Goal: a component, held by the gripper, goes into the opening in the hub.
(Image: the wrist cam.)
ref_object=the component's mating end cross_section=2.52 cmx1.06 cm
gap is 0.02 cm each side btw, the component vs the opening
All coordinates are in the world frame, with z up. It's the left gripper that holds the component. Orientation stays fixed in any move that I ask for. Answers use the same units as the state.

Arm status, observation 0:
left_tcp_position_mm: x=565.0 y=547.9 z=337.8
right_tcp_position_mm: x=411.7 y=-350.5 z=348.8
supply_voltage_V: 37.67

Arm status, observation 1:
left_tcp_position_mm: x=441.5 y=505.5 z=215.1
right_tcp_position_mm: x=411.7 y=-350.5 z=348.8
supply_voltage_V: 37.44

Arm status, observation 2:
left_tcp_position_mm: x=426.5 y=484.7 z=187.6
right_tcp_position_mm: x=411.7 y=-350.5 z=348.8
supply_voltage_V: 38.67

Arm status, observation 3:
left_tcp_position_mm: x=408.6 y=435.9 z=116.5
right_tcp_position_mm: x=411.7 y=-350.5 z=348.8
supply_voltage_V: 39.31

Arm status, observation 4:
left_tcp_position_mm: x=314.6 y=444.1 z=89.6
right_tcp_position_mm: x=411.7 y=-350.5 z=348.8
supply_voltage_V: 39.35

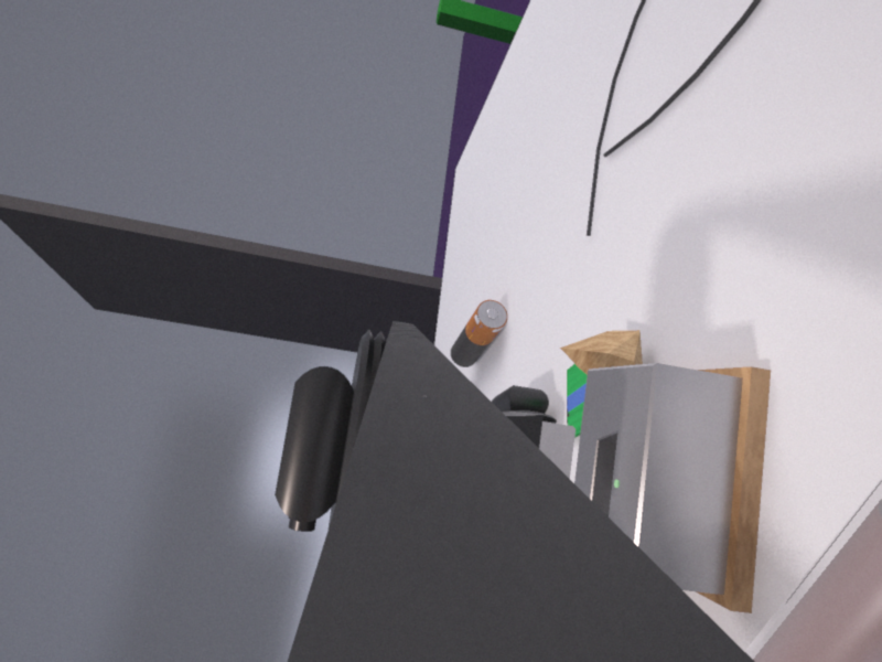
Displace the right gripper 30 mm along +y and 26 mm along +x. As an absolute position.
x=437.7 y=-320.5 z=348.8
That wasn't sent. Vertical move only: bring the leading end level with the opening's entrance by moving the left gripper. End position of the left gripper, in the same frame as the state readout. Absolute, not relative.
x=314.6 y=444.1 z=78.2
